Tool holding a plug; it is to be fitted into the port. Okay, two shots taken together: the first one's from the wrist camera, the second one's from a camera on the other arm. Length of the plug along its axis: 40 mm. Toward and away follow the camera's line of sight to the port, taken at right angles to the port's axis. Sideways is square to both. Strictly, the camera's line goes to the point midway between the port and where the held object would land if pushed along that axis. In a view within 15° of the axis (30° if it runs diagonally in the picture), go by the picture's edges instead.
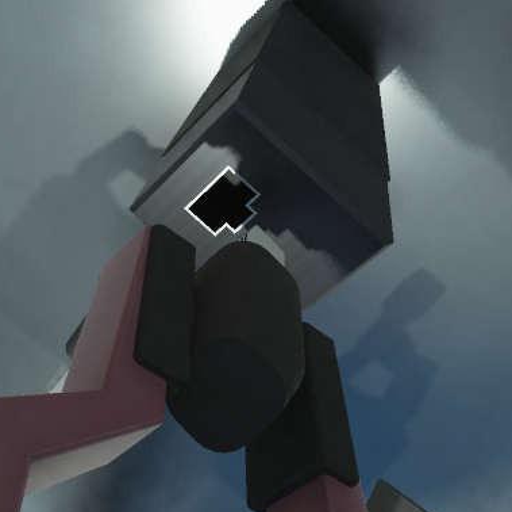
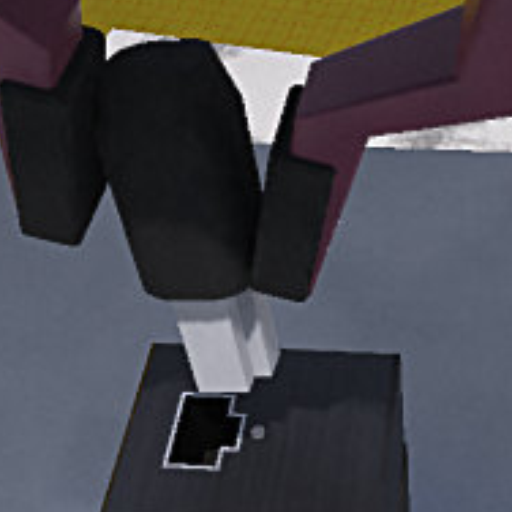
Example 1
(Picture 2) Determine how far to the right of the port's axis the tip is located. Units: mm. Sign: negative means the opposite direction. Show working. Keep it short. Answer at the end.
Tip at [236, 365], port at [200, 430]
Gap along the axis ≈ 13.0 mm
Pushed straight in, it lands at [252, 422]
Its miss has a component of 51.9 px to the right
Scale that way ≈ 7.05 px/mm
Offset = 51.9 / 7.05 = 7.4 mm
=> 7.4

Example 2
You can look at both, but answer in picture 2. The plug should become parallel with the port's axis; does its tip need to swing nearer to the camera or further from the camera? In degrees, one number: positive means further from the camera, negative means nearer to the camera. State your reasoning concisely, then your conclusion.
If it were straight, the plug would be seen about 40° from end-on
It's seen about 55° from end-on
Its tail end leans 55 - 40 = 15° further from the camera, so its tip points nearer to the camera
=> 15
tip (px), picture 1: [245, 261]
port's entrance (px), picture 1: [221, 201]
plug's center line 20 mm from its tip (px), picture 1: [237, 313]
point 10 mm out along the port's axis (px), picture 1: [210, 229]
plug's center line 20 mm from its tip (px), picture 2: [200, 230]
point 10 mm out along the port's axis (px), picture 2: [184, 388]
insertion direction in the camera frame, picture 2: [0.03, 0.57, 0.82]
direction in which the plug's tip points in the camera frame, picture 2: [0.10, 0.76, 0.65]
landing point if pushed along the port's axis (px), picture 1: [256, 221]

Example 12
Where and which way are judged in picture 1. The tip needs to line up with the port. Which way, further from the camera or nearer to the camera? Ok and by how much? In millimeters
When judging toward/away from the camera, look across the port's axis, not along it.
1.5 mm nearer

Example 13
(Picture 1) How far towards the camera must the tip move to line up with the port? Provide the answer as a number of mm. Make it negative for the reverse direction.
1.5
